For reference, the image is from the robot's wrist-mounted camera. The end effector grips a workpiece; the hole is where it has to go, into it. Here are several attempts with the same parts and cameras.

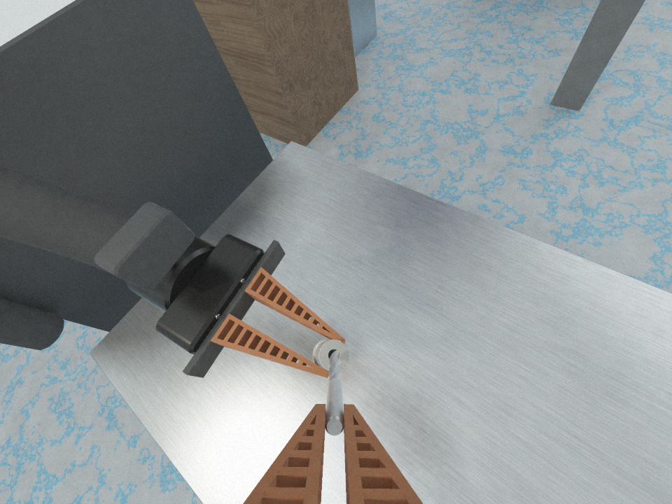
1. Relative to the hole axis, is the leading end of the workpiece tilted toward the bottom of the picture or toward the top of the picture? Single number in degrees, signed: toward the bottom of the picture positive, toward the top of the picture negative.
-17
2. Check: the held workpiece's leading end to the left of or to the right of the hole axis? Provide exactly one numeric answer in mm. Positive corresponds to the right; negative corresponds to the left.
0.0
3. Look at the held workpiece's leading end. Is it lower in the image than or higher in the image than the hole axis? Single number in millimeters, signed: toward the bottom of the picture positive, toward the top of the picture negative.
0.0

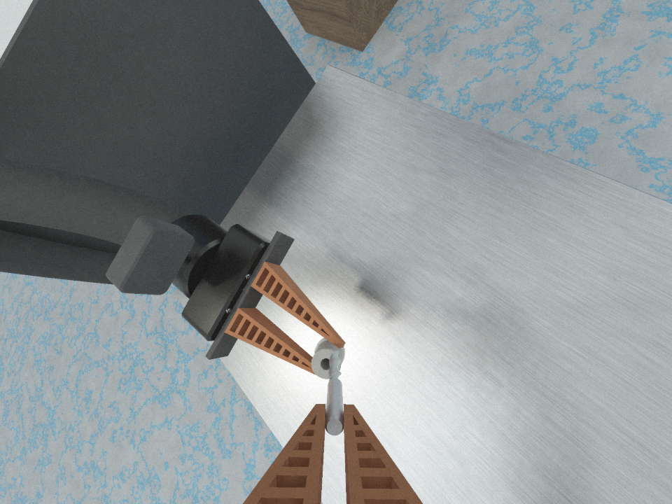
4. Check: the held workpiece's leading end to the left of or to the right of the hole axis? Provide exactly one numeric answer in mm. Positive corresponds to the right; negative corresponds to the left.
4.5
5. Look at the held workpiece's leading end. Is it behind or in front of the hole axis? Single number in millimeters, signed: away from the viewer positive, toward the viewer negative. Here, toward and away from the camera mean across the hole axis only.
-10.2
